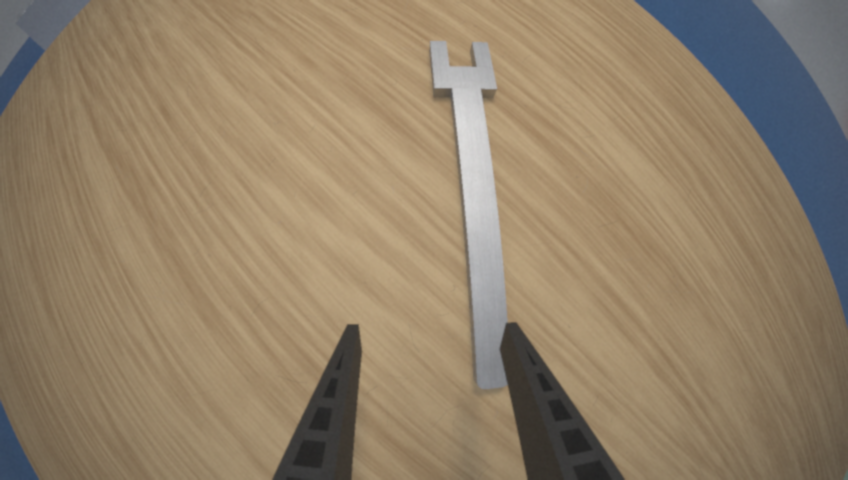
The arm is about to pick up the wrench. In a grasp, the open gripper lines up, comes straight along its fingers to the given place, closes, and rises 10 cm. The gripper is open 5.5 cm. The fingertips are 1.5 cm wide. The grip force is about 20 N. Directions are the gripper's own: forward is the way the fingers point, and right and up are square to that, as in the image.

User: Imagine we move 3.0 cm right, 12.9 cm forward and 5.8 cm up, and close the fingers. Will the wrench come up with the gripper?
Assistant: Yes
